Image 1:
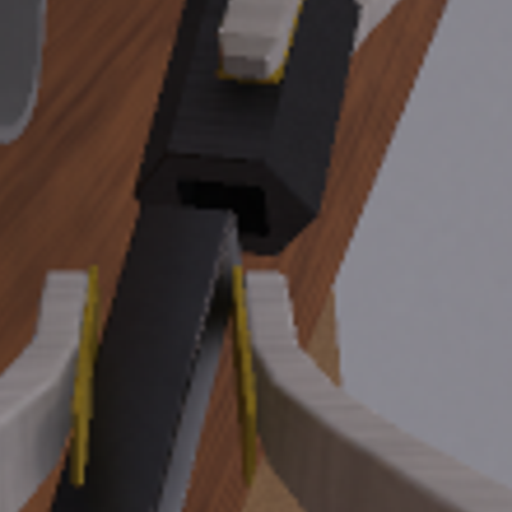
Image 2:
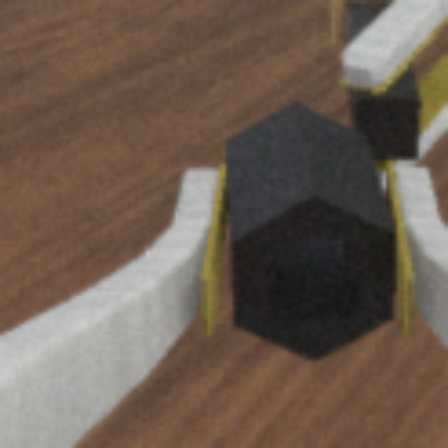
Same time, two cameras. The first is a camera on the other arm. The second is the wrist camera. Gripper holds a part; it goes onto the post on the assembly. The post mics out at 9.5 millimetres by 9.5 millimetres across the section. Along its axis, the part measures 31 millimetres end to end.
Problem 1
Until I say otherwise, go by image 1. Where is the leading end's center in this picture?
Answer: [223, 208]
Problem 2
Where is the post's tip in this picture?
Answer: [191, 237]
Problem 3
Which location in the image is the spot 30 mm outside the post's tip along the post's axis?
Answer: [250, 22]
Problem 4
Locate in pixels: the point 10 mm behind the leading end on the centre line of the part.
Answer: [240, 136]
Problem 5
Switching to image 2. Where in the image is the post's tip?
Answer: [387, 129]
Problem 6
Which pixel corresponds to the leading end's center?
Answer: [296, 174]
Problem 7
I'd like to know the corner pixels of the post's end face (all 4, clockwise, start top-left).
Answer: [355, 98], [422, 98], [418, 160], [353, 159]
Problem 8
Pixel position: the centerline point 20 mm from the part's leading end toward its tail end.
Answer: [307, 240]
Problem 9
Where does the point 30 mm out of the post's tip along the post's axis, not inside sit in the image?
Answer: [402, 218]
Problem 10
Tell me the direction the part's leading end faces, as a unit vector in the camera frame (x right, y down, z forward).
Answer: [-0.07, -0.44, 0.90]
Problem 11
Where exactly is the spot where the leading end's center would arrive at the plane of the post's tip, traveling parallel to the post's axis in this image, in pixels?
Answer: [296, 135]
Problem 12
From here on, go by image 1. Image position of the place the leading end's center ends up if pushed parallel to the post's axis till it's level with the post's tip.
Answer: [196, 311]
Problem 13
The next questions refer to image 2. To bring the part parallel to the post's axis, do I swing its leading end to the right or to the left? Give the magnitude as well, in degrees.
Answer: 4.2° right
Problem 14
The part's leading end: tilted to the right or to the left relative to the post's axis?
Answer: left
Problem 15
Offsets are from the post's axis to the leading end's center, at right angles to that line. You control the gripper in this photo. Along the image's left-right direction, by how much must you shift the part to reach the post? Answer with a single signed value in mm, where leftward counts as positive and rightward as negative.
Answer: -13.1 mm
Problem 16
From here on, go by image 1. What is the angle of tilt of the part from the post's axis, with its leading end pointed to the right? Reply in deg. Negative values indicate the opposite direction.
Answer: 1.0
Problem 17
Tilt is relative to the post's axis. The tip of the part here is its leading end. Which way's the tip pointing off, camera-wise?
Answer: Away from the camera.
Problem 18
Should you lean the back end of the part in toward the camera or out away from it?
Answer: away
